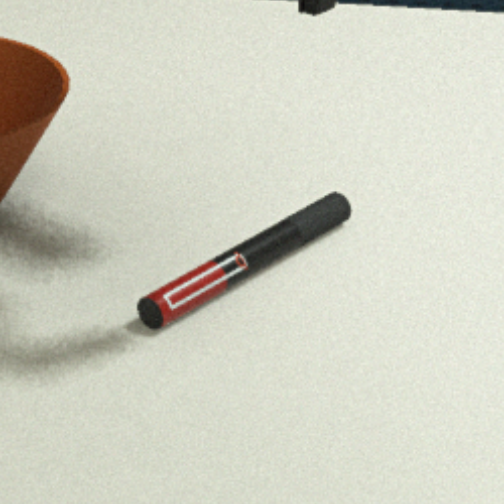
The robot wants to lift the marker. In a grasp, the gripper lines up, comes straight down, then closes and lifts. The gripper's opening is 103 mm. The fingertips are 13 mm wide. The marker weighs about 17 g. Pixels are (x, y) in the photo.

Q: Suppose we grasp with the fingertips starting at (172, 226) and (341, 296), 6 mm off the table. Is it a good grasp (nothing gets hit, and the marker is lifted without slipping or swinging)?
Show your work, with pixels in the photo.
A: Way in: clear.
The fingers overlap it by 10 mm from their tips.
Width at the pads: 15 mm
Once gripped, the pads press on it head-on.
Weight: about 17 g
Center of mass: (250, 256), 1 mm horizontally from the middle of where it's gripped
The pads can hold that.
Answer: Yes
